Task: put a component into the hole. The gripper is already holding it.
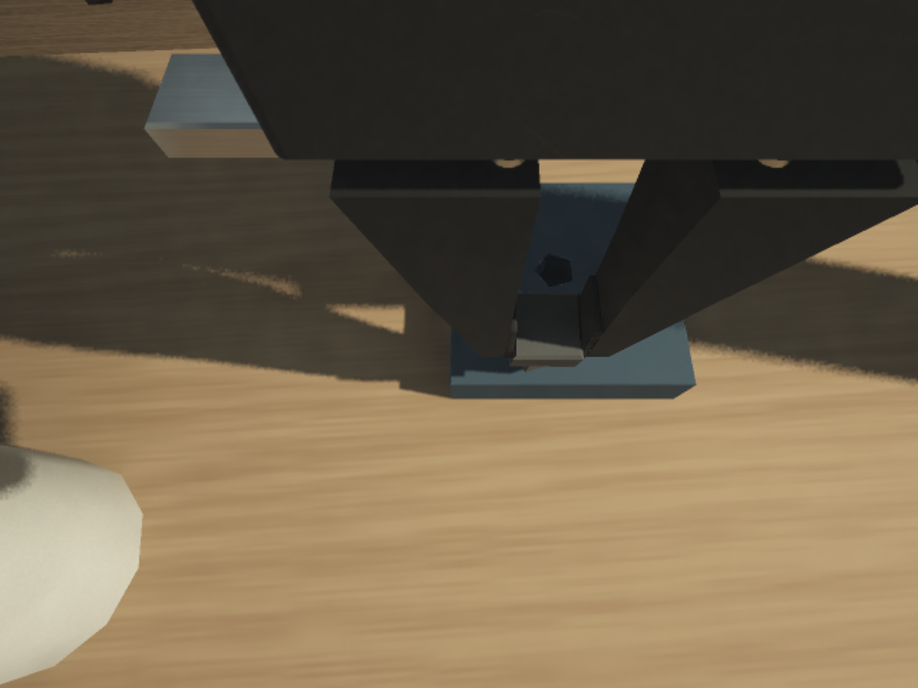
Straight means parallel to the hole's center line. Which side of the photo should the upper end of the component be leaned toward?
The left.
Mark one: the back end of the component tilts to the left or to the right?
right
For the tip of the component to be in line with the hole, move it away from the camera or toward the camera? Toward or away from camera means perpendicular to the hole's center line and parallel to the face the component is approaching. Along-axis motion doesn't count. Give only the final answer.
away
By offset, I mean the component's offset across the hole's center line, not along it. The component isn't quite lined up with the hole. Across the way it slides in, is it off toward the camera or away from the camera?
toward
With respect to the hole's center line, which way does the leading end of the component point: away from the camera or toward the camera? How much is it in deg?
away, 7 deg
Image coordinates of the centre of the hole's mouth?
(555, 269)
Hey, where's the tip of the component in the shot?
(530, 354)
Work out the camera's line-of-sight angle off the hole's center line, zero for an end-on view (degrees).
32 deg
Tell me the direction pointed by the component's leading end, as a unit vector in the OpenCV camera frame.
[0.00, 0.25, 0.97]
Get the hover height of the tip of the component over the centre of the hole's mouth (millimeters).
6 mm
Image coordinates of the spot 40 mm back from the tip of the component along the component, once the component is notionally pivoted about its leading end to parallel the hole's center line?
(545, 308)
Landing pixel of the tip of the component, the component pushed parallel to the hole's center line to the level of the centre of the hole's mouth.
(528, 359)
